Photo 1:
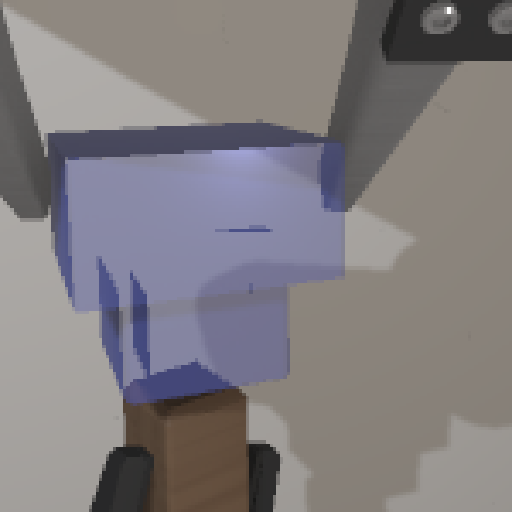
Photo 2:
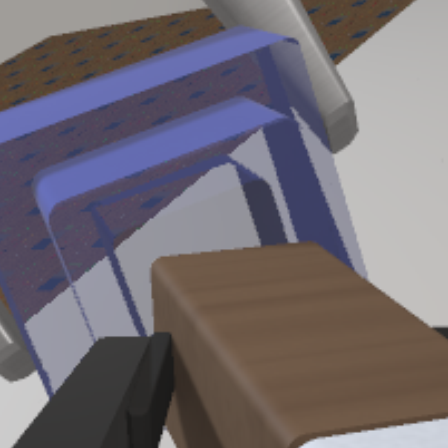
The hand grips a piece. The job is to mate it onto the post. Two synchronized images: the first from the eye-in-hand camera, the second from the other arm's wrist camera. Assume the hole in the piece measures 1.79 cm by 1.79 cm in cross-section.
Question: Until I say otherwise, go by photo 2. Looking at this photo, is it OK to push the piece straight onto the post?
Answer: No. Turn the piece 16° anticlockwise, as seen from its rear end. Move the piece 3.1 mm toward the bottom of the picture. Then slide it straight on.

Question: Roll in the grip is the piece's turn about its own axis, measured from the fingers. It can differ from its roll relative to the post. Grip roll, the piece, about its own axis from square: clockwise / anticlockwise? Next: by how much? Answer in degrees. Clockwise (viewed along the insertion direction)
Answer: anticlockwise, 15°

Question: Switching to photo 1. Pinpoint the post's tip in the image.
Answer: [183, 383]

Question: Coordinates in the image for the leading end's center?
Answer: [190, 357]

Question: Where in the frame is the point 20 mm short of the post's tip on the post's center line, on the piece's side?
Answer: [181, 280]

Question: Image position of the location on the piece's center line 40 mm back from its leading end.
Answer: [184, 138]

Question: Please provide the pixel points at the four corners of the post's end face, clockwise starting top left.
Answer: [130, 379], [196, 359], [239, 386], [169, 410]

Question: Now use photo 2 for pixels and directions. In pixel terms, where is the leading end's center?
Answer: [215, 281]

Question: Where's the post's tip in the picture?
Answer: [235, 326]

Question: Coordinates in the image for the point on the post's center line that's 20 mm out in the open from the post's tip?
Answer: [192, 275]

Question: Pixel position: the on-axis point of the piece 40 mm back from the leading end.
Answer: [145, 203]

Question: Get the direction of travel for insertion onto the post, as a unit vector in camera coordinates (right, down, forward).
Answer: [0.30, 0.29, -0.91]

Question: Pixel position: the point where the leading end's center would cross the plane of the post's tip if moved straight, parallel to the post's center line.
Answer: [230, 297]

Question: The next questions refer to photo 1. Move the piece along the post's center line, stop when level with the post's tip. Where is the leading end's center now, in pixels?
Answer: [191, 390]

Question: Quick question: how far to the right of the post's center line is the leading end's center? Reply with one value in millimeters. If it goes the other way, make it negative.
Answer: 1.3

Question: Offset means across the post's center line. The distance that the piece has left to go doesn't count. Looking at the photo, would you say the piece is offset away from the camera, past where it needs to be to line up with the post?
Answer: No

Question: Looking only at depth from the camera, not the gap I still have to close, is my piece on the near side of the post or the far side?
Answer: It's on the near side.
